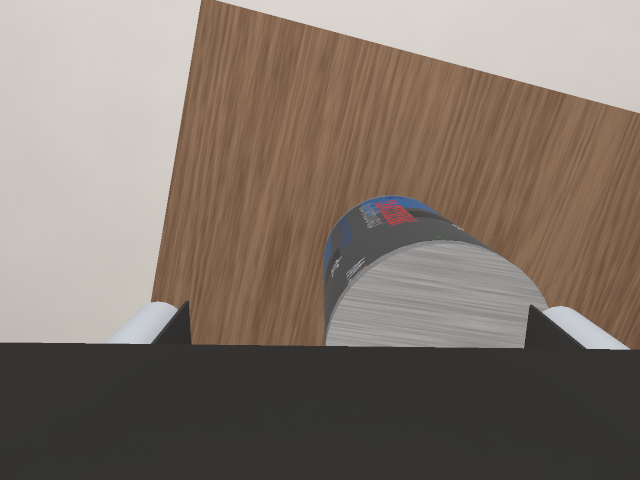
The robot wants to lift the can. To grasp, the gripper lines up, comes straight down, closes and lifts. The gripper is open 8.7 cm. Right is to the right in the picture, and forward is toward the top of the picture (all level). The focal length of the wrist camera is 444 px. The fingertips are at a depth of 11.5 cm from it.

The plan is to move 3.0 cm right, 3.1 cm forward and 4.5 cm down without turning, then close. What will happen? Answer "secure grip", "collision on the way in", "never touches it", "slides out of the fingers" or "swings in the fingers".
never touches it
